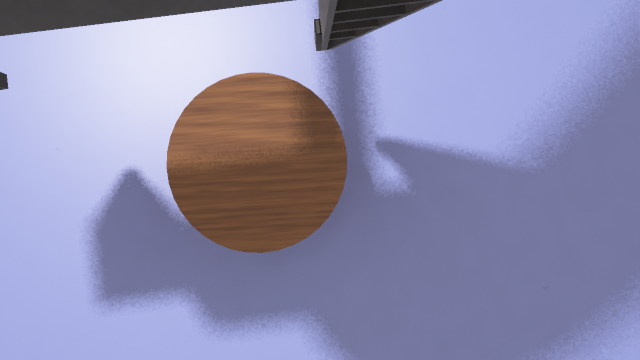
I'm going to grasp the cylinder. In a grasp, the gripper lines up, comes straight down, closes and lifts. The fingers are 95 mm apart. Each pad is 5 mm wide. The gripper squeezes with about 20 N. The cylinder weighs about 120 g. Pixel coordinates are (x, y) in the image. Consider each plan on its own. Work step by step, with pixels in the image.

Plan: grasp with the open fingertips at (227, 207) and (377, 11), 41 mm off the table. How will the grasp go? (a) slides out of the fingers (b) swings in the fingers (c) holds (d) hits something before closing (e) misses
Way in: a finger hits the cylinder at (224, 211).
Answer: d

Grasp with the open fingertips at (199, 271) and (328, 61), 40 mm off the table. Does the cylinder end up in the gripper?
Way in: clear.
The fingers overlap it by 21 mm from their tips.
Width at the pads: 64 mm
Once gripped, the pads press on it head-on.
Weight: about 120 g
Center of mass: (262, 166), 2 mm horizontally from the middle of where it's gripped
The pads can hold that.
Answer: Yes

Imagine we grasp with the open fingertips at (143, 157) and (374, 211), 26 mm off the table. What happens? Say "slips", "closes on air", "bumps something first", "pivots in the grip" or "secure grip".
Way in: clear.
The fingers overlap it by 34 mm from their tips.
Width at the pads: 63 mm
Once gripped, the pads press on it about 10° from head-on.
Weight: about 120 g
Center of mass: (262, 166), 7 mm horizontally from the middle of where it's gripped
The pads can hold that.
Answer: secure grip
